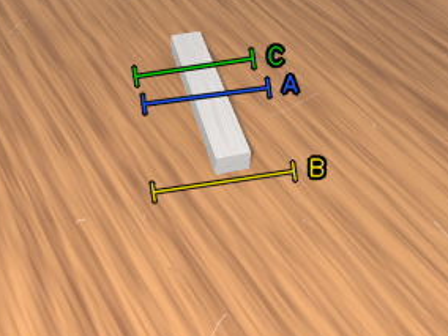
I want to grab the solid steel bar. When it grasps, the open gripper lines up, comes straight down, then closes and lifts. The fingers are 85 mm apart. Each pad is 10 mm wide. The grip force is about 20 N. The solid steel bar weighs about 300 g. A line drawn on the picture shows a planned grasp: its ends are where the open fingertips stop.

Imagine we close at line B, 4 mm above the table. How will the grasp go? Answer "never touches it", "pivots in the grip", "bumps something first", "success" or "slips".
never touches it
